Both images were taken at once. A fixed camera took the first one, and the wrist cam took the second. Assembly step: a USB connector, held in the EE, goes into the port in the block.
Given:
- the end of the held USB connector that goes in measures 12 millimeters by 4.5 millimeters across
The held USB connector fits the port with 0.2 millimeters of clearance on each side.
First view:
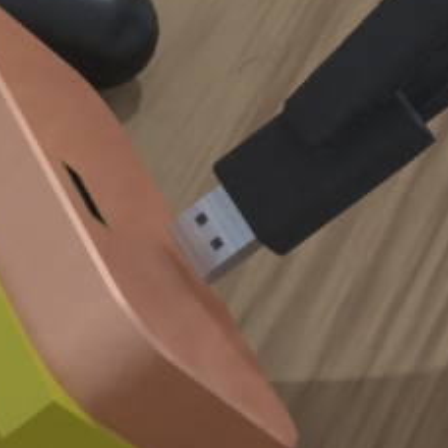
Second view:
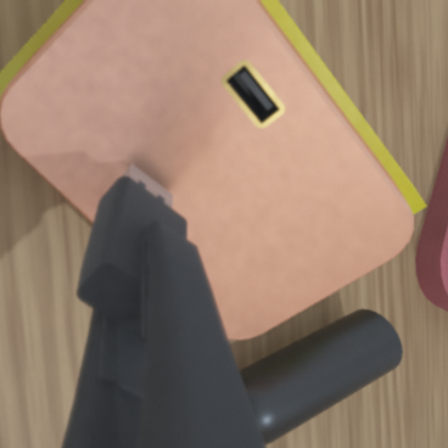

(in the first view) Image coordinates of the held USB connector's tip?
(187, 255)
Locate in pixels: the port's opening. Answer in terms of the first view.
(84, 194)
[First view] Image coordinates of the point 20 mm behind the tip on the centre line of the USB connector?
(284, 182)
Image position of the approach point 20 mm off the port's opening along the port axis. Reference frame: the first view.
(184, 117)
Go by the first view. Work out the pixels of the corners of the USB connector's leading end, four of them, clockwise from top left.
(164, 224), (175, 232), (210, 286), (199, 279)
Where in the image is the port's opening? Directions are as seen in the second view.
(253, 95)
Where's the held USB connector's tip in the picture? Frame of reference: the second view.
(147, 186)
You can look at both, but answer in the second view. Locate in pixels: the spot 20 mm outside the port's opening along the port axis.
(262, 132)
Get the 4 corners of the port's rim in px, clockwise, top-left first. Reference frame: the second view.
(225, 80), (244, 64), (280, 109), (261, 124)
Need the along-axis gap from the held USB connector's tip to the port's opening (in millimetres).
2.6
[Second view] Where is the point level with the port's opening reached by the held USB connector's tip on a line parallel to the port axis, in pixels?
(147, 181)
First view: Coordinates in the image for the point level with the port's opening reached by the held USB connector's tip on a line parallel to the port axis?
(175, 264)
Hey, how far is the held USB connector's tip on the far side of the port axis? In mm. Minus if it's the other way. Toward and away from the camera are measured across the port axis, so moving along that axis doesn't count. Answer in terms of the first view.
23.7
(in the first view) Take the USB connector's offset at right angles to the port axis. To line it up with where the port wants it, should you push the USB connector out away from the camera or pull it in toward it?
Pull in
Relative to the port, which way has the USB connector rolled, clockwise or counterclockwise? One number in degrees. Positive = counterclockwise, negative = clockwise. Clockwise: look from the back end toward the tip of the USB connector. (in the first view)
9
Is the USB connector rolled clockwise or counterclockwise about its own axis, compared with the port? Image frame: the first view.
Counterclockwise
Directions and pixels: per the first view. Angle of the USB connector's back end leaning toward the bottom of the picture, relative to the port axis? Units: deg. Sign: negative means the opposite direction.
0
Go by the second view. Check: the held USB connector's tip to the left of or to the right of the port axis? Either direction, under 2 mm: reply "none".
Left
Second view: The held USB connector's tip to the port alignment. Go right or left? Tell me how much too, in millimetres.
23.2 mm right
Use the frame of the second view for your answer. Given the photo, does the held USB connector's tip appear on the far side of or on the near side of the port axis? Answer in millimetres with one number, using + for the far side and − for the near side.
18.7
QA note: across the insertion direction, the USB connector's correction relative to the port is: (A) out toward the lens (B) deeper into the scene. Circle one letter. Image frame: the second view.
A
